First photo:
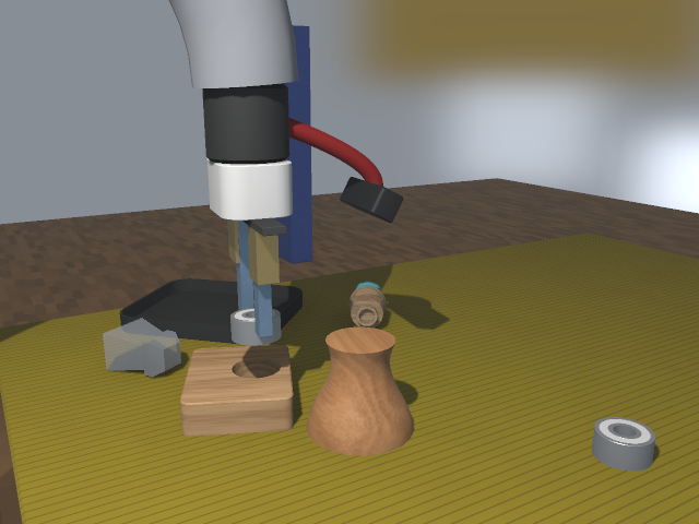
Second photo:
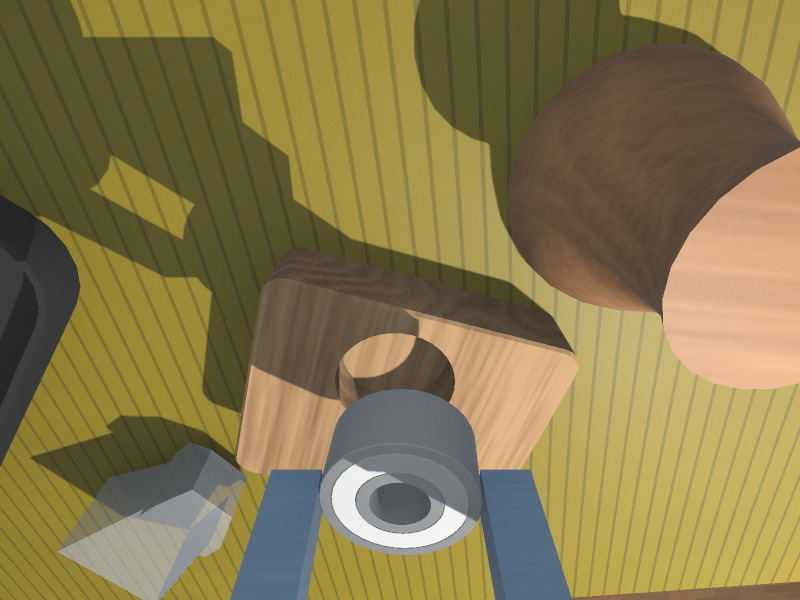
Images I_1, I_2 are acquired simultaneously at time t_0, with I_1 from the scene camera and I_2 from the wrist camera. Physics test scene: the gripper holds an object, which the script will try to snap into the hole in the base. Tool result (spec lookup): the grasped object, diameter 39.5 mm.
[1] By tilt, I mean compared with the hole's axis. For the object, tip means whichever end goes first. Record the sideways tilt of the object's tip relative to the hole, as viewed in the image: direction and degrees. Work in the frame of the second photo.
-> Right, 3°
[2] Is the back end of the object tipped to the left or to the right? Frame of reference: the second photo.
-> left
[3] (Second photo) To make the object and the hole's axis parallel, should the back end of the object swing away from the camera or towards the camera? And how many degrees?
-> 0°
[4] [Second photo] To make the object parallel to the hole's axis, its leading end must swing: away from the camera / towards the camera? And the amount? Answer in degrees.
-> 0°
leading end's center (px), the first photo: [256, 337]
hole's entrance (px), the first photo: [256, 367]
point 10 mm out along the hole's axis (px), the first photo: [255, 356]
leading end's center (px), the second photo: [403, 445]
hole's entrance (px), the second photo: [395, 384]
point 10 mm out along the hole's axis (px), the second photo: [394, 404]
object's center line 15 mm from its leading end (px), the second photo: [400, 490]
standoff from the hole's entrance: 27.8 mm
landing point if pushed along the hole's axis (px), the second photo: [403, 383]
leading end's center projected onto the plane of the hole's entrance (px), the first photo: [257, 369]
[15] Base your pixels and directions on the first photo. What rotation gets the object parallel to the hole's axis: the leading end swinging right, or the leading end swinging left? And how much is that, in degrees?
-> left, 1°
